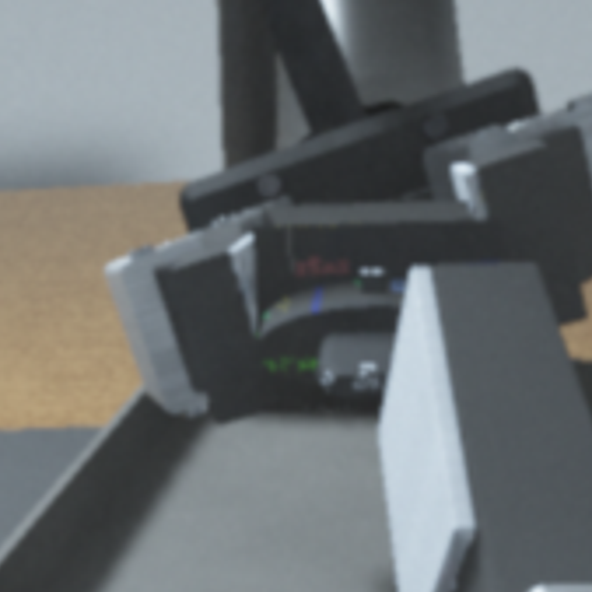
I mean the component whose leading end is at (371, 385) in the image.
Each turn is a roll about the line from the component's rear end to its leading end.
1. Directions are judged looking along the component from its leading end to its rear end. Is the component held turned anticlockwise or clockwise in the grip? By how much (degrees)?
Clockwise, 16.4°

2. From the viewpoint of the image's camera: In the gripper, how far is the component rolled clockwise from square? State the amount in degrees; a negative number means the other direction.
16.4

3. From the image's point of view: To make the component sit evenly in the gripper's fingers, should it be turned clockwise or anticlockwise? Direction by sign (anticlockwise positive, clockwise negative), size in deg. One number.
16.4

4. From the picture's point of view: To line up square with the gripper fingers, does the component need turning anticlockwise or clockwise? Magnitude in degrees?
Anticlockwise, 16.4°
